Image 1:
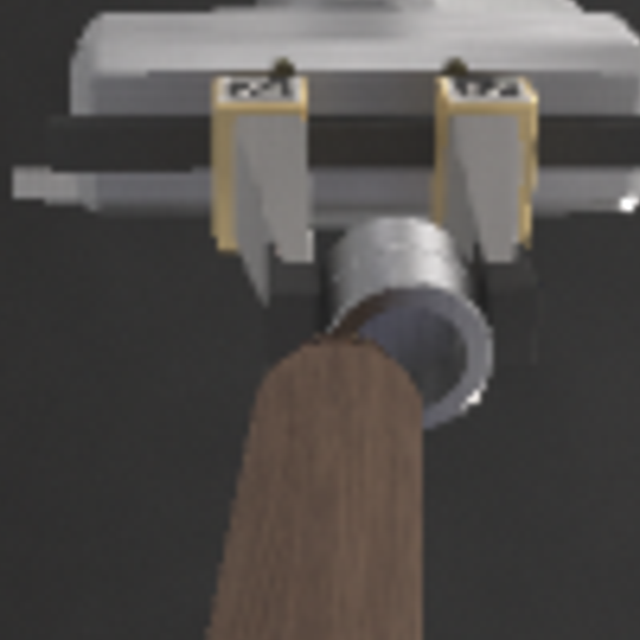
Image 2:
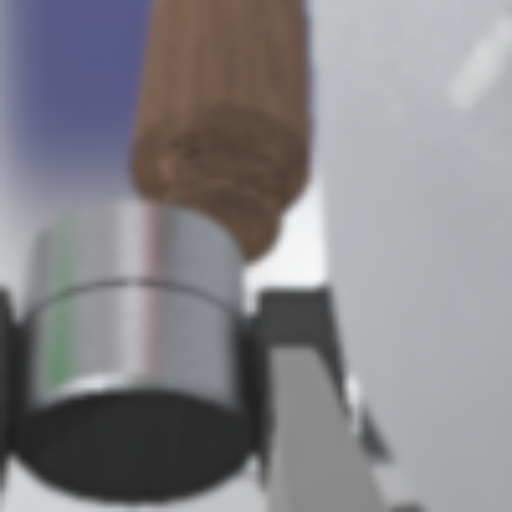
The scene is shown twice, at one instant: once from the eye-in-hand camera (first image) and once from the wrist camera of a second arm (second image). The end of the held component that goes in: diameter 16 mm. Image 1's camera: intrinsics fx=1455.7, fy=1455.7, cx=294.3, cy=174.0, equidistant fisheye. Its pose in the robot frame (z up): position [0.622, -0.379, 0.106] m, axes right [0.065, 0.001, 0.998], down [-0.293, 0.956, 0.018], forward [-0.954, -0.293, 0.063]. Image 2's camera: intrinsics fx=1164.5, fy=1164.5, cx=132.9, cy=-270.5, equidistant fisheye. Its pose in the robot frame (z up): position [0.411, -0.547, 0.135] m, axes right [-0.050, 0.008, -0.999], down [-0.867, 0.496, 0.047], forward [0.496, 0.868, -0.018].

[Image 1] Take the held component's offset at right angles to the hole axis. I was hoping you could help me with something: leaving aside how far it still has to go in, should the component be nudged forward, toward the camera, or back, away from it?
back

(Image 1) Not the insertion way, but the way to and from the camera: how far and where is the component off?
1.8 mm too close to the camera

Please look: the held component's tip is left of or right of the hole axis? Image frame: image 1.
left

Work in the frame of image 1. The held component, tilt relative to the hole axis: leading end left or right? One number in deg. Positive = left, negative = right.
-5

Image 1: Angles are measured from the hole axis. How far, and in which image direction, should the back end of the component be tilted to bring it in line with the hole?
5° to the right
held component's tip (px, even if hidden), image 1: [342, 379]
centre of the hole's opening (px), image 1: [407, 360]
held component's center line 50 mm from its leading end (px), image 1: [319, 601]
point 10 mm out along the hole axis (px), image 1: [414, 395]
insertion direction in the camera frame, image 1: [-0.02, -0.36, 0.93]
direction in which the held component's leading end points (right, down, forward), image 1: [0.08, -0.36, 0.93]
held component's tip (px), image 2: [217, 233]
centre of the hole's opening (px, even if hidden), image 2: [133, 275]
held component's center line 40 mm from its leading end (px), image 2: [227, 30]
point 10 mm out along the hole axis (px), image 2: [133, 213]
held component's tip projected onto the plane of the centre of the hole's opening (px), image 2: [220, 271]
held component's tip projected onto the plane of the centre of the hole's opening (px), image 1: [340, 358]

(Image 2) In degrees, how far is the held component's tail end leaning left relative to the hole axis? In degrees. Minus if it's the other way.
-6
